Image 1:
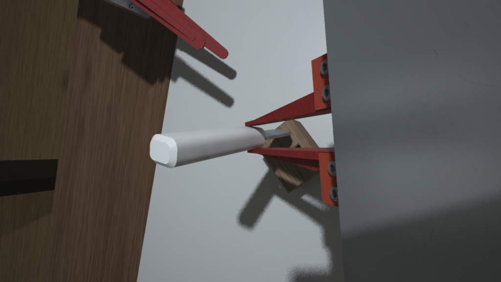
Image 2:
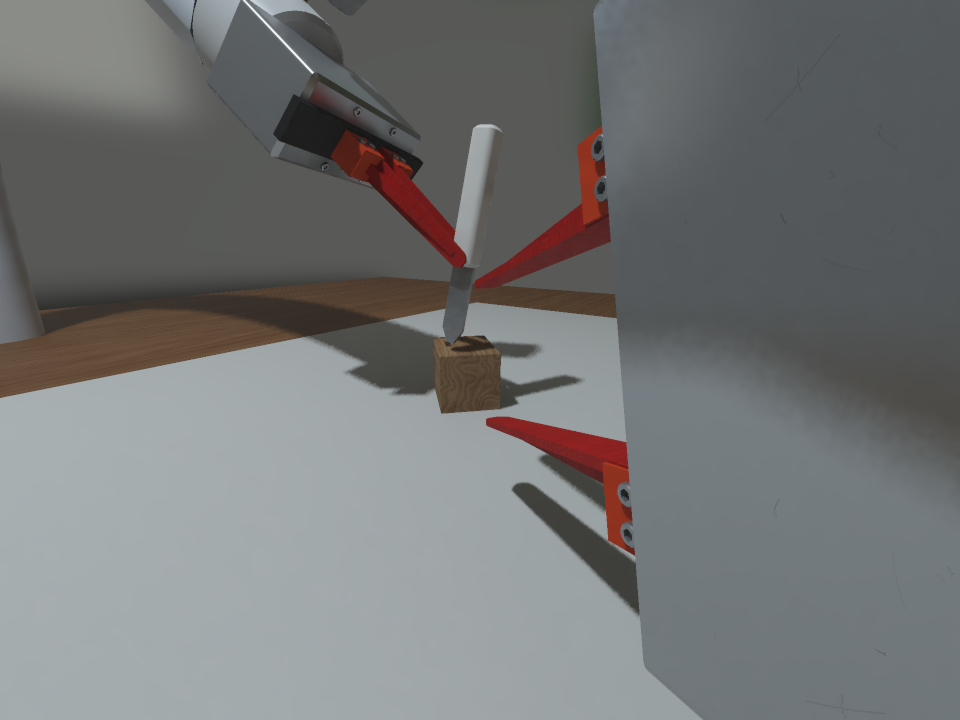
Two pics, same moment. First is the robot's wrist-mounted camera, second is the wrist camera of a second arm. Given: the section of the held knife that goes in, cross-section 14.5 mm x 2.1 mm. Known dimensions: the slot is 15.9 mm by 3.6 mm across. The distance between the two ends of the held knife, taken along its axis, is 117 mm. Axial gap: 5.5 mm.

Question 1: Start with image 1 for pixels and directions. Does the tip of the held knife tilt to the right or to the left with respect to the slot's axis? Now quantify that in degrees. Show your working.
Tip at (286,131)
50 mm back along its center line: (251,137)
If it were straight, that would be at (261,125)
The difference has a component of 11.4 px to the left
At about 1.54 px/mm, that's 11.4 / 1.54 = 7.4 mm
Its rear end leans asin(7.4 / 50) = 9° that way, so its tip points to the right
Final answer: right, 9°
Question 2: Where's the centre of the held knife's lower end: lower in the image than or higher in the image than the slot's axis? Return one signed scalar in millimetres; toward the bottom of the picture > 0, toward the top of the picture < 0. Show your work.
Tip at (286,131), slot at (302,154)
Gap along the axis ≈ 5.5 mm
Pushed straight in, it lands at (288,131)
Its miss has a component of 22.4 px toward the top of the picture
Scale that way ≈ 1.3 px/mm
Offset = 22.4 / 1.3 = 17.2 mm
Final answer: -17.2
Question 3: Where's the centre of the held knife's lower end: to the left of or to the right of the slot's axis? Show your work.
Tip at (286,131), slot at (302,154)
Gap along the axis ≈ 5.5 mm
Pushed straight in, it lands at (288,131)
Its miss has a component of 14.3 px to the left
Scale that way ≈ 1.28 px/mm
Offset = 14.3 / 1.28 = 11.2 mm
Final answer: left
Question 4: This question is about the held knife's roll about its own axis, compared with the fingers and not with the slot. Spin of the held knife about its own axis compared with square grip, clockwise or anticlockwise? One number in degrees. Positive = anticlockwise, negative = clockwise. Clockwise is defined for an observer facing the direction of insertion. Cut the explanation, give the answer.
-14
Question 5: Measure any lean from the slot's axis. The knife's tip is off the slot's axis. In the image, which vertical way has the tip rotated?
Up
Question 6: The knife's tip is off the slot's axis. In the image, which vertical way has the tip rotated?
Up
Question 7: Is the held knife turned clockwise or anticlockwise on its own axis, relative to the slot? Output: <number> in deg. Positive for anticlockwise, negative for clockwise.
+43
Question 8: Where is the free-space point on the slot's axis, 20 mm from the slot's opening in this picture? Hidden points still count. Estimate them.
(296,154)
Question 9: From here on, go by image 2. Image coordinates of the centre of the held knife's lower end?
(450,342)
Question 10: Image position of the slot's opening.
(448,343)
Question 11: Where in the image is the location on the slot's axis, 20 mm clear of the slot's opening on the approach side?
(447,311)
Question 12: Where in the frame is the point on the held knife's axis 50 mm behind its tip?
(465,256)
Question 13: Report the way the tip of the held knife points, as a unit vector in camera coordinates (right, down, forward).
[-0.19, 0.96, 0.23]
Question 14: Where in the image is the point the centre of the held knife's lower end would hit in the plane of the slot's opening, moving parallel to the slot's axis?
(450,351)
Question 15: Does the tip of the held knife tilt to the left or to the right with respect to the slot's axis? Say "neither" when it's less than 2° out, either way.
left
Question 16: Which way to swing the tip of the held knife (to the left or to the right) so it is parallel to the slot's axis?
right
